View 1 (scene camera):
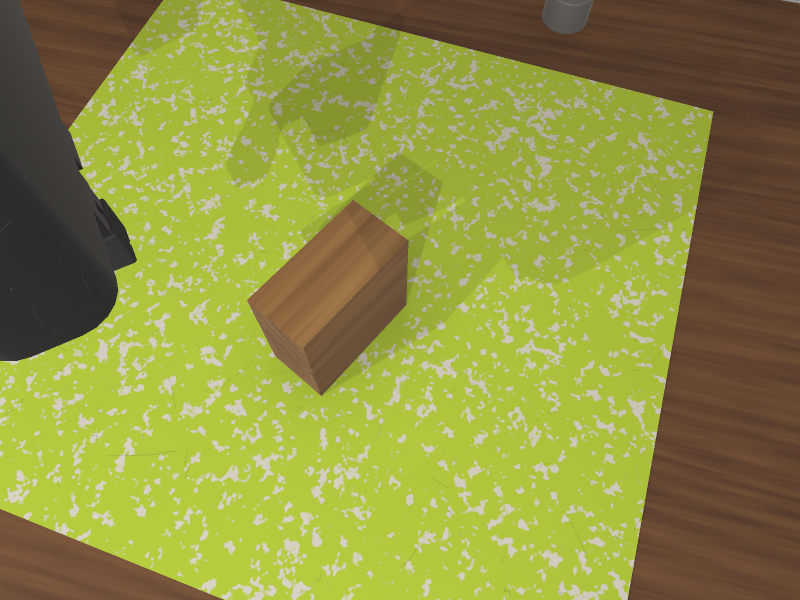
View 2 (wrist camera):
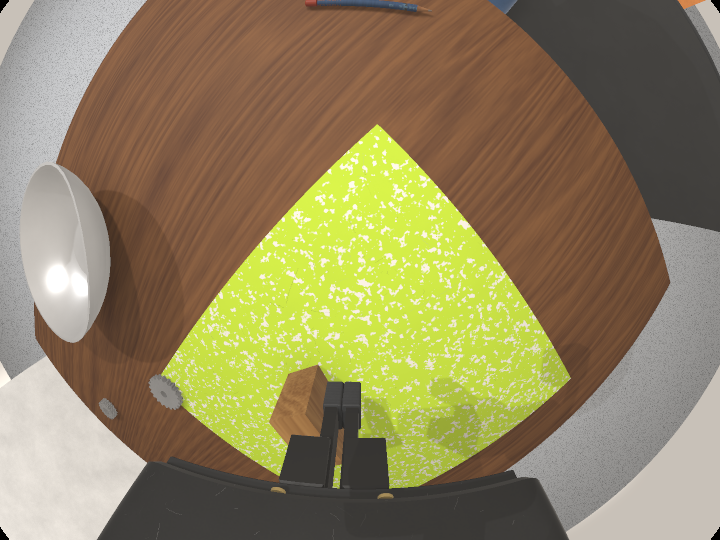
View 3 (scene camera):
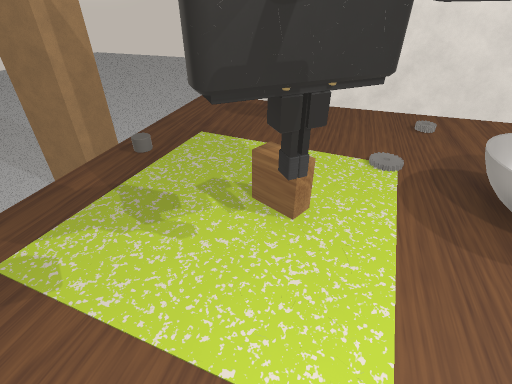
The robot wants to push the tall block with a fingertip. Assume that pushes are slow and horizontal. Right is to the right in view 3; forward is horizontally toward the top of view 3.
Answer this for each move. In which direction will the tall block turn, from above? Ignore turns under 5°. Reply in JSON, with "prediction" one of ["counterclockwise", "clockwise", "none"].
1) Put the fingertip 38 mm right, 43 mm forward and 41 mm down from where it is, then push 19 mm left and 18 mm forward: {"prediction": "none"}
